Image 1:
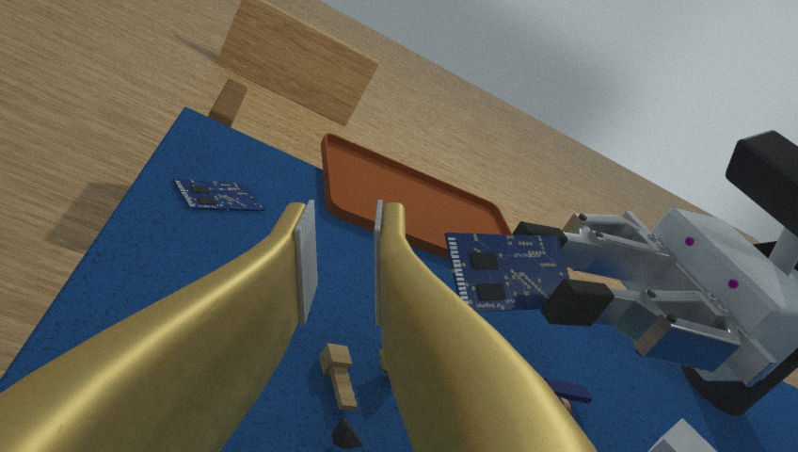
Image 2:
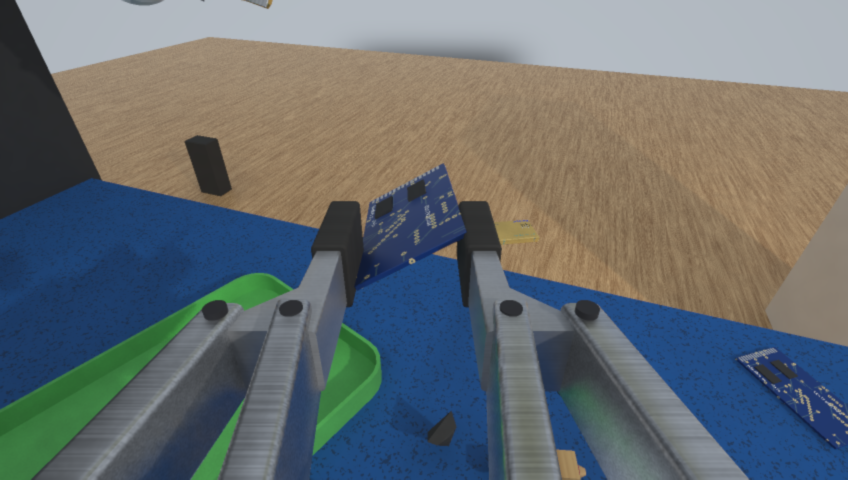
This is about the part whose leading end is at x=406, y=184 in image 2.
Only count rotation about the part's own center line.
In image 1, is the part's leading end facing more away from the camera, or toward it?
Toward
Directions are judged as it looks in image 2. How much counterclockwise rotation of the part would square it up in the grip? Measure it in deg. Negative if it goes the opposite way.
-28
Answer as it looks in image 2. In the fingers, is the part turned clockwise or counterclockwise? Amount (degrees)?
28° counterclockwise
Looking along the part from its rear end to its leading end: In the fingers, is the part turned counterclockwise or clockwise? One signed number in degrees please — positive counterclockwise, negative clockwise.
28
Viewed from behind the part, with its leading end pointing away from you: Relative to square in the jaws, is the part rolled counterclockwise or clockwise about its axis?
Counterclockwise
